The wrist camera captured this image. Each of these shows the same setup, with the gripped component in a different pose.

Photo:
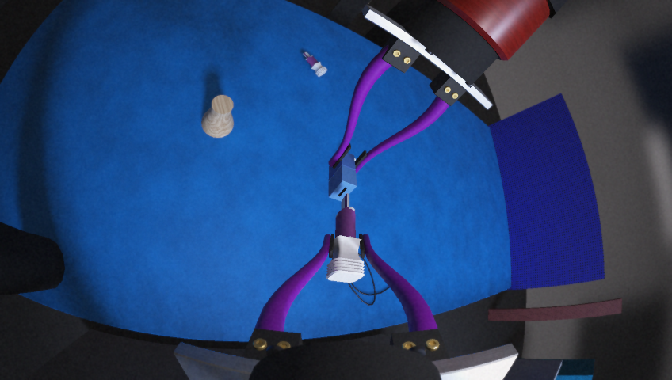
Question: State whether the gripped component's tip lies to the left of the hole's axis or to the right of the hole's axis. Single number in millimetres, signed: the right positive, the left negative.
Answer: 2.2
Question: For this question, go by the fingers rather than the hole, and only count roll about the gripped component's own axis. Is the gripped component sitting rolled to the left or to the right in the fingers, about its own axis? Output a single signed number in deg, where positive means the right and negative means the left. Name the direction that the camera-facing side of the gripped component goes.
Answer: 23
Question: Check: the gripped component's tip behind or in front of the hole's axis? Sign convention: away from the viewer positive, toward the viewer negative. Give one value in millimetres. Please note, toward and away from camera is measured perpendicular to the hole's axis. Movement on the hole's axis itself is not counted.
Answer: -3.2
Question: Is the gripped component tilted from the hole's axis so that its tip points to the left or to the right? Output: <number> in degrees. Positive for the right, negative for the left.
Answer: 2
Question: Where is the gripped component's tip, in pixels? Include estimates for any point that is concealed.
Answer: (345, 196)
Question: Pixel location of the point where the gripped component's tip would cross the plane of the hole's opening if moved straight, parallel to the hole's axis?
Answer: (344, 189)

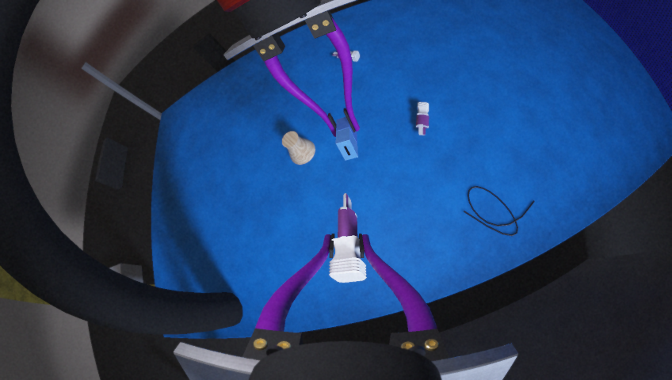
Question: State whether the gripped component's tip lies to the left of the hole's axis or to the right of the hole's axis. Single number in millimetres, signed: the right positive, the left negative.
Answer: -0.1
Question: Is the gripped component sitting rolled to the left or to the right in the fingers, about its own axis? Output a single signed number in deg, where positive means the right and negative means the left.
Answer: -20
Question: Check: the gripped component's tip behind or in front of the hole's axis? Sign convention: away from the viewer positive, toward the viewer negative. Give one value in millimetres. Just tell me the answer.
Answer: -0.1
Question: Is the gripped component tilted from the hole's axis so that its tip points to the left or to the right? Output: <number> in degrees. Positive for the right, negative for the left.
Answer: 0
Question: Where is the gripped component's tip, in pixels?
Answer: (347, 196)
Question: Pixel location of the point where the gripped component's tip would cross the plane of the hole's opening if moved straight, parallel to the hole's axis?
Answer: (347, 150)
